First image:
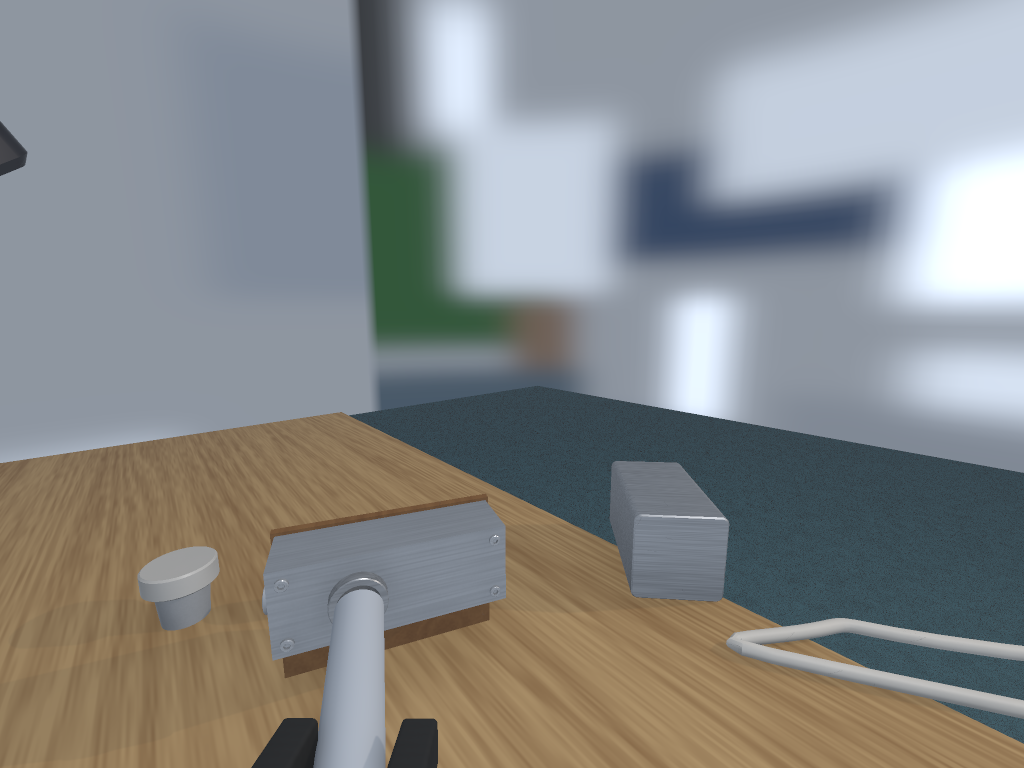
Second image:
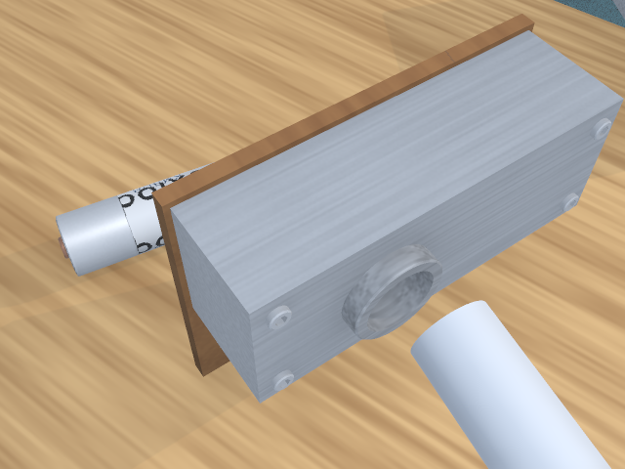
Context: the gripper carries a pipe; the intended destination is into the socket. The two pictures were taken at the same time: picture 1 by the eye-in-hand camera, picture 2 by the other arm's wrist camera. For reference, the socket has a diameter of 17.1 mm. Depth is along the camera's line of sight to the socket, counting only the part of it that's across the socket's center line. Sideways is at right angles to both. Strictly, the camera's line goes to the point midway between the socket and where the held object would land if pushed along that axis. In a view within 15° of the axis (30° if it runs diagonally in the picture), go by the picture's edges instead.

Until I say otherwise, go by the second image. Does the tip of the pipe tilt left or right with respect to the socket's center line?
Right
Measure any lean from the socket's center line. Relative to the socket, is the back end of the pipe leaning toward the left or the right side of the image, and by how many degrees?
Toward the left side, 7.2 degrees
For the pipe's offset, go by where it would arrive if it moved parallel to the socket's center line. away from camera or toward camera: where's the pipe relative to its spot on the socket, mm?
toward camera, 7 mm
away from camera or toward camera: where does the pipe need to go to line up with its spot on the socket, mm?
away from camera, 7 mm
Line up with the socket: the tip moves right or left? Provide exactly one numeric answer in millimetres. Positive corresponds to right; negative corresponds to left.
-3
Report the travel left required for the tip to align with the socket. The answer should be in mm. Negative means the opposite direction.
3
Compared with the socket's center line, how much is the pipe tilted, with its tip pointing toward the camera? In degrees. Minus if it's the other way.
2.9
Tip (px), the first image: [359, 609]
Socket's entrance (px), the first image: [359, 605]
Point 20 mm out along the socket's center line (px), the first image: [361, 642]
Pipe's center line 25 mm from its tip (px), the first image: [355, 670]
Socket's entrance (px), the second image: [400, 302]
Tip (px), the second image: [448, 328]
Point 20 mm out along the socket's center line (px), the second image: [467, 375]
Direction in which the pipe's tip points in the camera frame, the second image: [-0.49, -0.75, 0.45]
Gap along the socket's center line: 13 mm
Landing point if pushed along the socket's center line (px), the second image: [404, 281]
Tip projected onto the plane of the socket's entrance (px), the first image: [357, 588]
